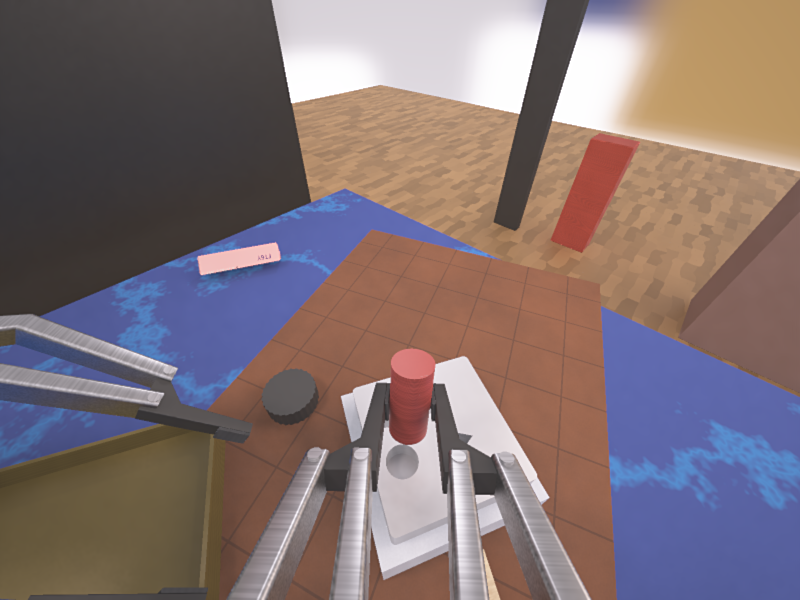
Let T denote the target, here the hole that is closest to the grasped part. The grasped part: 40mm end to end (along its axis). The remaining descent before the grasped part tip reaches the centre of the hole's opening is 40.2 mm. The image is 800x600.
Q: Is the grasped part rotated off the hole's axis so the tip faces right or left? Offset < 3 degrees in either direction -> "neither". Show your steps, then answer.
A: Tip at (407, 427)
30 mm back along its center line: (411, 381)
If it were straight, that would be at (409, 394)
The difference has a component of 1.2 px right
At about 2.44 px/mm, that's 1.2 / 2.44 = 0.5 mm
Its tail end leans asin(0.5 / 30) = 1° that way, so its tip points left
=> neither
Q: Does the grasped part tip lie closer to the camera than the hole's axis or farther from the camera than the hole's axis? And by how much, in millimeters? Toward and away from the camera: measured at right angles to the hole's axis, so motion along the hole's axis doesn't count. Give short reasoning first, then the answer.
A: Tip at (407, 427), hole at (402, 461)
Gap along the axis ≈ 40.2 mm
Pushed straight in, it lands at (405, 459)
Its miss has a component of 1.9 px farther from the camera
Scale that way ≈ 1.91 px/mm
Offset = 1.9 / 1.91 = 1.0 mm
=> 1.0 mm farther
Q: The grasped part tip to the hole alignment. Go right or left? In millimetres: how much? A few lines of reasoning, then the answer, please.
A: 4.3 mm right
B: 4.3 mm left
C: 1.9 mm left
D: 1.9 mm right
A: Tip at (407, 427), hole at (402, 461)
Gap along the axis ≈ 40.2 mm
Pushed straight in, it lands at (405, 459)
Its miss has a component of 3.5 px right
Scale that way ≈ 1.81 px/mm
Offset = 3.5 / 1.81 = 1.9 mm
=> C
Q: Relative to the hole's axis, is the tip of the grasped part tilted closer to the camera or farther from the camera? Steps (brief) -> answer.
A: If it were straight, the grasped part would be seen about 24° from end-on
It's seen about 37° from end-on
Its tail end leans 37 - 24 = 13° farther from the camera, so its tip points closer to the camera
=> Closer
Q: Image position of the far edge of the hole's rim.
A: (403, 444)
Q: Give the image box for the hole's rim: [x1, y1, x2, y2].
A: [385, 444, 418, 479]
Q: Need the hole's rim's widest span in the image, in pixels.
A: 35
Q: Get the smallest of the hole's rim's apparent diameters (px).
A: 33
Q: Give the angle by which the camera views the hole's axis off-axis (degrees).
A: 19
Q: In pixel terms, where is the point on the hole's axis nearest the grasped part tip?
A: (403, 429)
